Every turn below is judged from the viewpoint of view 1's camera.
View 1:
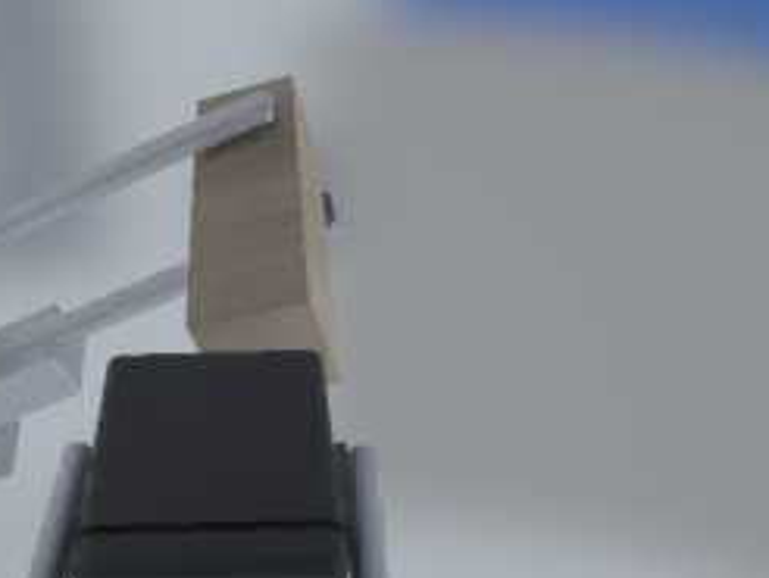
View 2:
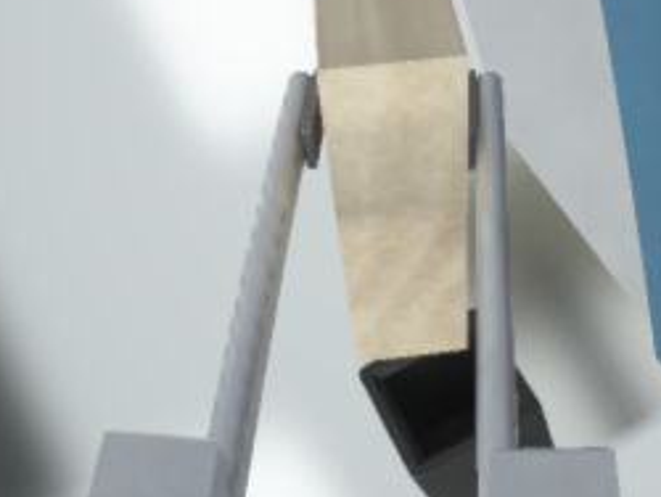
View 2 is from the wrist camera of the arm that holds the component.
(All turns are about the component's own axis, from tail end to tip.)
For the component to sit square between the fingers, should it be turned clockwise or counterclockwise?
counterclockwise
